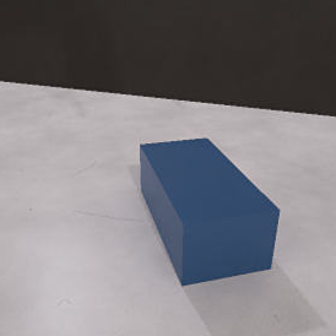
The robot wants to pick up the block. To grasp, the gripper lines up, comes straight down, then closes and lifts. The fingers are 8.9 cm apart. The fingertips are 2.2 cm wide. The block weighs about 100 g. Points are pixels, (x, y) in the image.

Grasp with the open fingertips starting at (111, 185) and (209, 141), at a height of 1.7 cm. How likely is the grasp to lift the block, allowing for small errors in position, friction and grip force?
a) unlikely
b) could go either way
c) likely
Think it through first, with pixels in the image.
Way in: clear.
The fingers overlap it by 1.4 cm from their tips.
They meet a corner or a slope.
That's too steep for friction to hold.
Answer: a
